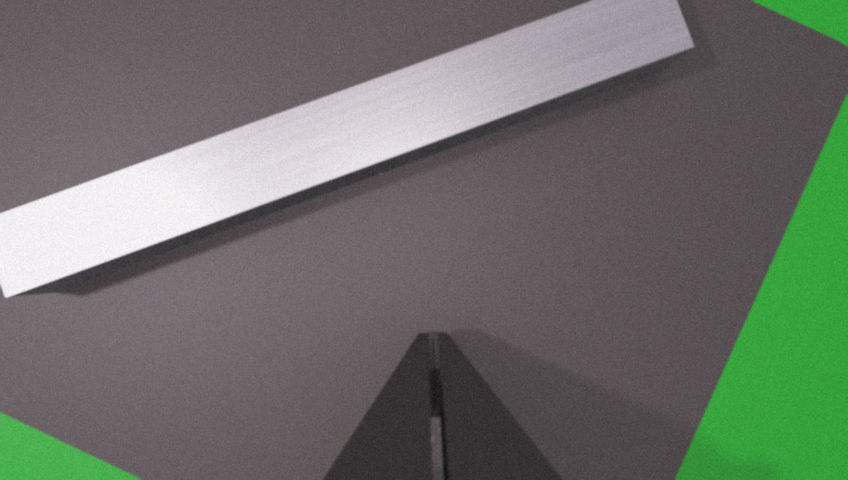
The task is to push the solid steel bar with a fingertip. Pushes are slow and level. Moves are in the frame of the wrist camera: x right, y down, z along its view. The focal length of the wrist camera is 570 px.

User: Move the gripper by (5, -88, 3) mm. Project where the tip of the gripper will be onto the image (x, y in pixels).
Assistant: (449, 47)

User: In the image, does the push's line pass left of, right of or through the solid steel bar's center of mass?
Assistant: Right of it

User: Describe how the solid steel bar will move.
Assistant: It slides, and turns counterclockwise by about 20° (seen from above).

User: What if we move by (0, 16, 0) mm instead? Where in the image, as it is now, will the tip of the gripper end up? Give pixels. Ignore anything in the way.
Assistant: (432, 413)

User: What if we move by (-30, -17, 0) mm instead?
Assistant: (326, 293)

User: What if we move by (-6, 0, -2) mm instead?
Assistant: (411, 356)
